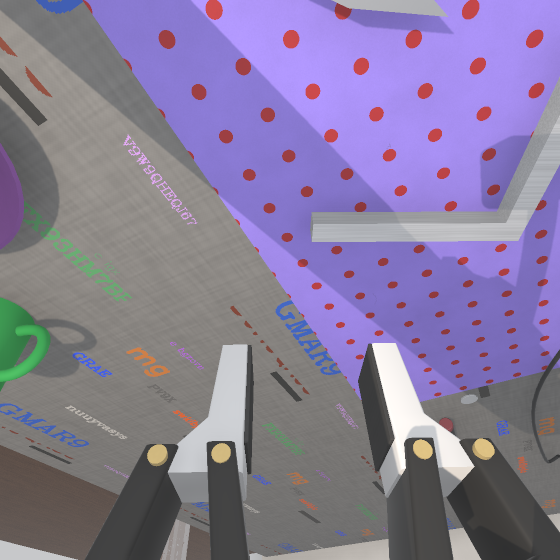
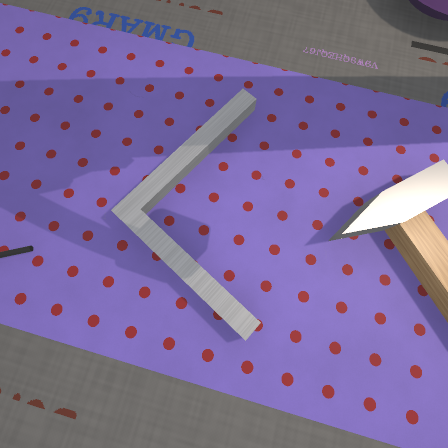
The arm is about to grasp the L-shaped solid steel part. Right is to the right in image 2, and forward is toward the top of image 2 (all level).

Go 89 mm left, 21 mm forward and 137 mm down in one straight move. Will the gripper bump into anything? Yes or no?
No
